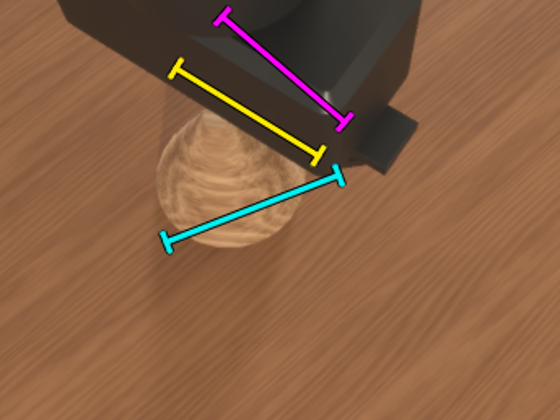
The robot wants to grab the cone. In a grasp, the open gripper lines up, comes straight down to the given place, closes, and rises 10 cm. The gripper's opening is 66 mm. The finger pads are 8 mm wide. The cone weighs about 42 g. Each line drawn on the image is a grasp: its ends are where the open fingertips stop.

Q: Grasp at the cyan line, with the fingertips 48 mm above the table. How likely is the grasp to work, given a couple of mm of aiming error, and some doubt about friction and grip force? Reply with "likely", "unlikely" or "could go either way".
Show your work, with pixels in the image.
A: Open fingertips: (166, 242) and (338, 175)
Way in: clear.
Between the pads: nothing. They close 20 mm to the side of it.
Answer: unlikely
